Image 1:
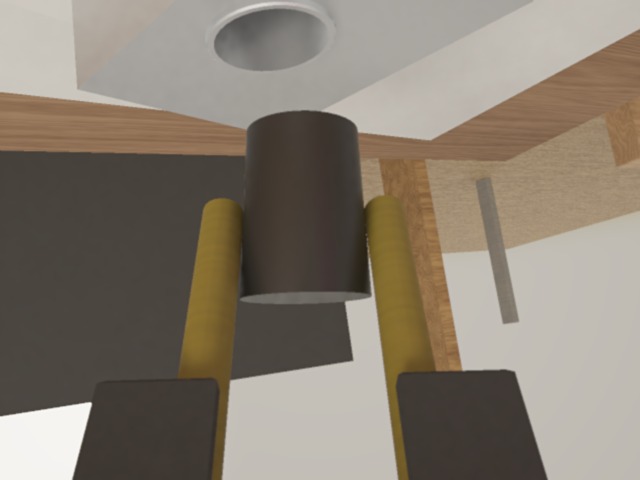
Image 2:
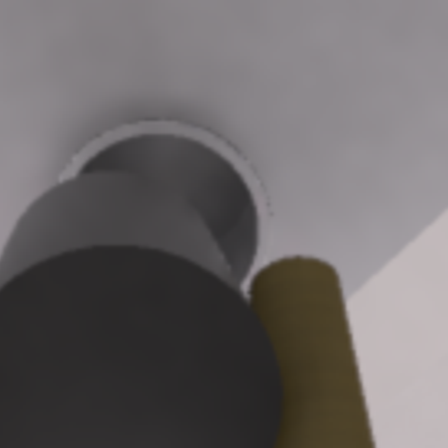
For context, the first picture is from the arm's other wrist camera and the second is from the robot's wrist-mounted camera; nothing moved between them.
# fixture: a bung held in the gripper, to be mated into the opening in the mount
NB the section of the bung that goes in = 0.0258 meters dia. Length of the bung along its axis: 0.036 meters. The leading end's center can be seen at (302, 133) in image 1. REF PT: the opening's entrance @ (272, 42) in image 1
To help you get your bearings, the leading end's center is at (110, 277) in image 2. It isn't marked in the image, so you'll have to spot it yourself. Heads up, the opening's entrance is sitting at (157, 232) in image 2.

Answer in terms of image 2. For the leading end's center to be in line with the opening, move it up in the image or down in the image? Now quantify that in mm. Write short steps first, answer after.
Leading end at (110, 277), opening at (157, 232)
Gap along the axis ≈ 22.0 mm
Pushed straight in, it lands at (126, 229)
Its miss has a component of 2.0 px up in the image
Scale that way ≈ 7.41 px/mm
Offset = 2.0 / 7.41 = 0.3 mm
Answer: Down, 0.3 mm
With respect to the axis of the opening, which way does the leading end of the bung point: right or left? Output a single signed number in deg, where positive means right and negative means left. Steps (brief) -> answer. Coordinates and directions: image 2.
Leading end at (110, 277)
30 mm back along its center line: (114, 375)
If it were straight, that would be at (76, 374)
The difference has a component of 37.3 px right
At about 11.39 px/mm, that's 37.3 / 11.39 = 3.3 mm
Its back end leans asin(3.3 / 30) = 6° that way, so its leading end points left
Answer: -6
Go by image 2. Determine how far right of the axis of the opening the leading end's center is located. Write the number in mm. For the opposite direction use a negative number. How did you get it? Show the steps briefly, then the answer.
Leading end at (110, 277), opening at (157, 232)
Gap along the axis ≈ 22.0 mm
Pushed straight in, it lands at (126, 229)
Its miss has a component of 31.1 px left
Scale that way ≈ 7.7 px/mm
Offset = 31.1 / 7.7 = 4.0 mm
Answer: -4.0
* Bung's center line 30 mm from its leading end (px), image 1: (305, 268)
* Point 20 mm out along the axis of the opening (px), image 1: (283, 125)
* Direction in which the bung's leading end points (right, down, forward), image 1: [-0.03, -0.98, 0.19]
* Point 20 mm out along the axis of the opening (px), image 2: (147, 276)
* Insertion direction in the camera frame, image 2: [0.13, -0.29, 0.95]
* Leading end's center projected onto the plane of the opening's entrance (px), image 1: (289, 42)
